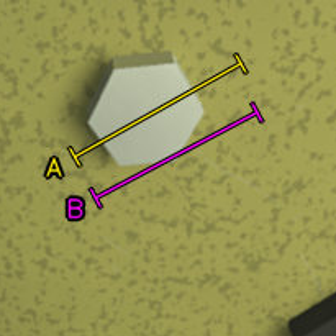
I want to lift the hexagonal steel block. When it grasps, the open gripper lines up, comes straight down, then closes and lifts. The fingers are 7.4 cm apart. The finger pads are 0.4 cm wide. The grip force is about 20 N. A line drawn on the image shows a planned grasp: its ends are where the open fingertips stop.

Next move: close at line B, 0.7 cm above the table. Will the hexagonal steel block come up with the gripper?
No.
